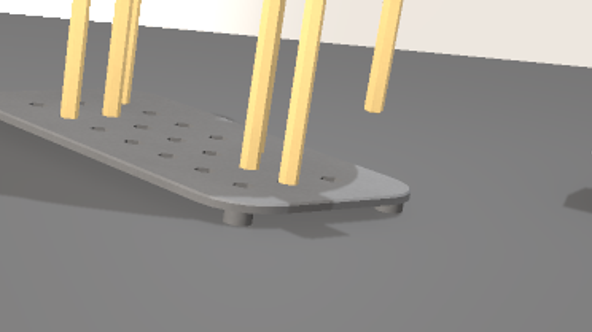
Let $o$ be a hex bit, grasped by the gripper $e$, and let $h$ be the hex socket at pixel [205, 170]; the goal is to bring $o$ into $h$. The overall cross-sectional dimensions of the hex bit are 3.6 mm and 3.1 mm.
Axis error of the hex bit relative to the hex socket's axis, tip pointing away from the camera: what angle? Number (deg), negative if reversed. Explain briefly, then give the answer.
If it were straight, the hex bit would be seen about 80° from end-on
It's seen about 71° from end-on
Its top leans 80 - 71 = 9° toward the camera, so its tip points away from the camera
Answer: 9

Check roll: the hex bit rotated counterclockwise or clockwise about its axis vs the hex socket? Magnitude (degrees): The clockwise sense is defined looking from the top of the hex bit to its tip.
Hard to tell from this view: probably between 32° clockwise and 6° counterclockwise. I'd look again from closer, or from another side.

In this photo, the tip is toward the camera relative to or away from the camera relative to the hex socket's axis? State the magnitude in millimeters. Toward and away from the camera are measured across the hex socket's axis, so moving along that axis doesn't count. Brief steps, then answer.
Tip at (373,110), hex socket at (205,170)
Gap along the axis ≈ 10.9 mm
Pushed straight in, it lands at (363,167)
Its miss has a component of 22.9 px away from the camera
Scale that way ≈ 1.16 px/mm
Offset = 22.9 / 1.16 = 19.7 mm
Answer: 19.7 mm away

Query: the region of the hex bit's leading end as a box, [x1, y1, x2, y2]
[364, 107, 382, 113]

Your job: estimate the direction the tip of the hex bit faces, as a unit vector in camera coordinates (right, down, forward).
[-0.07, 0.86, 0.50]

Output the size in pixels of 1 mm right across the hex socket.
5.6
